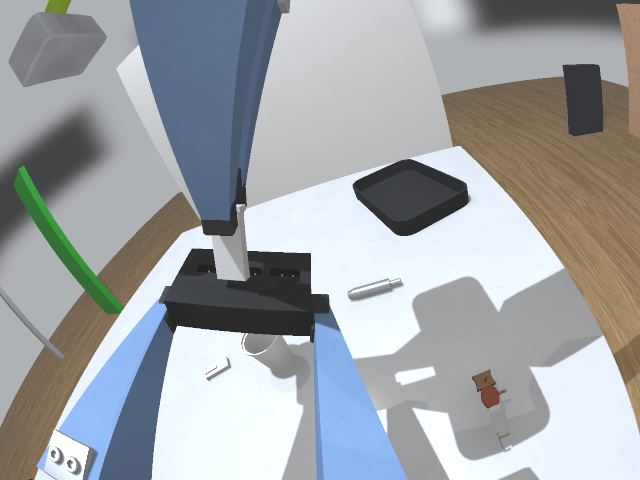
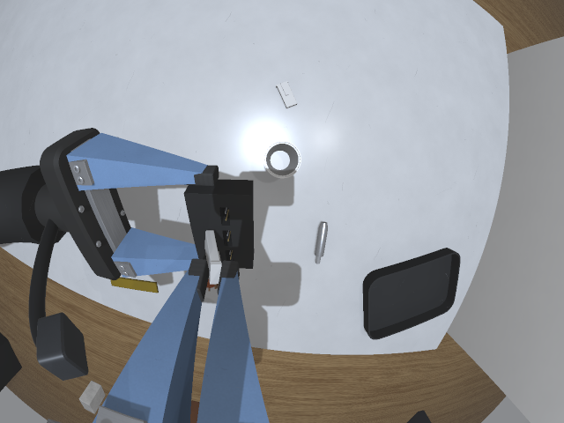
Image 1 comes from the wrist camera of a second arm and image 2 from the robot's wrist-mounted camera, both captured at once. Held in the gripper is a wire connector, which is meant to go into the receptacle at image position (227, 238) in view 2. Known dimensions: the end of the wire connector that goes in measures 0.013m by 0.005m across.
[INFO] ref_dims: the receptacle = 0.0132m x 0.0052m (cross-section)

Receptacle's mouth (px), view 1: [246, 270]
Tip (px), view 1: [233, 278]
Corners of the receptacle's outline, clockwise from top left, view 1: [233, 266], [262, 267], [260, 275], [231, 273]
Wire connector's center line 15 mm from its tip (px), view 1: [229, 242]
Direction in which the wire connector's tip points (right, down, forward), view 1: [0.02, 0.96, 0.27]
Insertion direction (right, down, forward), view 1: [-0.07, 0.84, 0.54]
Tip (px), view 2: [209, 239]
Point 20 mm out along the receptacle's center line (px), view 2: [222, 263]
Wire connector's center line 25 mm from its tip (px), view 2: [214, 268]
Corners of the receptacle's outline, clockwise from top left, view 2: [222, 230], [230, 230], [232, 246], [224, 245]
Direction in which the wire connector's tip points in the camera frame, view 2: [-0.34, -0.52, 0.78]
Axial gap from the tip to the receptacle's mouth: 4 mm
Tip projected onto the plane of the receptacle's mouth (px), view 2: [210, 234]
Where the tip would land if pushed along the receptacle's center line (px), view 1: [235, 286]

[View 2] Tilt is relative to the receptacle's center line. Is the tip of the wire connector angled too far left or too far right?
Too far left

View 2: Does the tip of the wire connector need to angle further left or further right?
Further right

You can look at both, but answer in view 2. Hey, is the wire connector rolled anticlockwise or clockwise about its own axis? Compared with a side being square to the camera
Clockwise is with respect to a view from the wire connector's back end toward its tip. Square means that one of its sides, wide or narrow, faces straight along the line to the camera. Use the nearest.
Clockwise

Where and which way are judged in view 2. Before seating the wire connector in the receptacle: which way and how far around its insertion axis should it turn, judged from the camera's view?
counterclockwise 11°

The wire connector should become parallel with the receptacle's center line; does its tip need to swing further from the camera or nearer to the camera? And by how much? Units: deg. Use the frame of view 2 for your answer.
Nearer, 9 degrees

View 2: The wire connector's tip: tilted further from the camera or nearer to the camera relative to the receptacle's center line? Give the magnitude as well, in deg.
Further, 9 degrees

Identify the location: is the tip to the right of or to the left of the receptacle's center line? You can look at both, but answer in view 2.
Left

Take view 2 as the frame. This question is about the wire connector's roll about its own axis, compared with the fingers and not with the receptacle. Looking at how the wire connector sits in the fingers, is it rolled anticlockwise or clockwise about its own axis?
Clockwise
